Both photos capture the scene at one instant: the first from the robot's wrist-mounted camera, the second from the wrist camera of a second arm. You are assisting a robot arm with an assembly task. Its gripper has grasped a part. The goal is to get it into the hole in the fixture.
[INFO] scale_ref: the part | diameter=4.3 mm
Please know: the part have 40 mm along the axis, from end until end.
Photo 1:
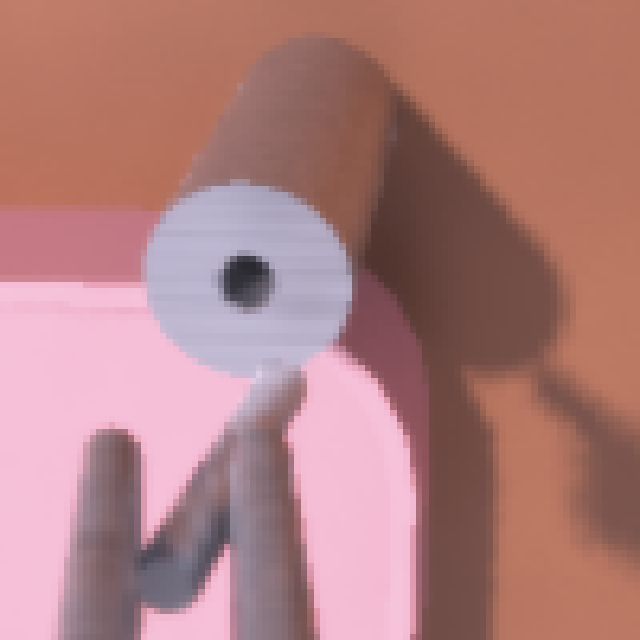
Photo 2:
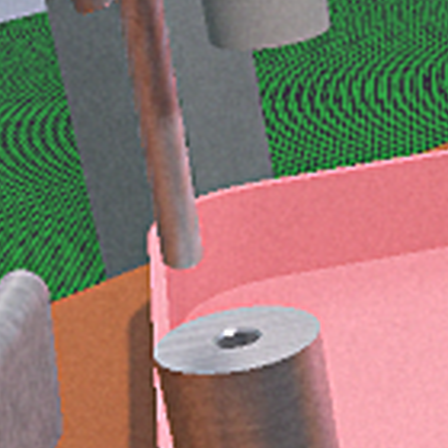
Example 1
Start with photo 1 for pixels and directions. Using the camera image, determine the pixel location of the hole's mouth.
(246, 283)

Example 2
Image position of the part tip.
(282, 384)

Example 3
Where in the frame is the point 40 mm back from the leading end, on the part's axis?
(164, 584)

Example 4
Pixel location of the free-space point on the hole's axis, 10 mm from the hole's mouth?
(225, 332)

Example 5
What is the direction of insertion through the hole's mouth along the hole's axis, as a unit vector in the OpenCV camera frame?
[0.19, -0.51, 0.84]

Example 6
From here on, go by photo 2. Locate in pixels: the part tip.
(183, 262)

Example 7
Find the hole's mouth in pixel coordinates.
(236, 338)

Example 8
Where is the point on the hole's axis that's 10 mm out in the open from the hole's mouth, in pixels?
(219, 246)

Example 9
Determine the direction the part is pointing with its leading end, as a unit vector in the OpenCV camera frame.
[0.07, 0.84, 0.54]

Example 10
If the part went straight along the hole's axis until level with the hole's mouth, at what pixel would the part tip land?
(196, 325)

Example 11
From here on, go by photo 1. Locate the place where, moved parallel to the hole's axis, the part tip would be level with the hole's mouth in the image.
(295, 346)

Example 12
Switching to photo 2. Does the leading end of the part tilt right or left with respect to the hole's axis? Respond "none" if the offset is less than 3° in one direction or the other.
none

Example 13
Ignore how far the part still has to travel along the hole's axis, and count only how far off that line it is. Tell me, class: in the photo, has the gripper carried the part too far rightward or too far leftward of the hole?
It has carried it too far leftward.

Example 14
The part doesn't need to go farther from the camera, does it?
No, it doesn't.

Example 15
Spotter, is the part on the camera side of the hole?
No

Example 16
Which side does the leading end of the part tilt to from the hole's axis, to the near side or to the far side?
far side
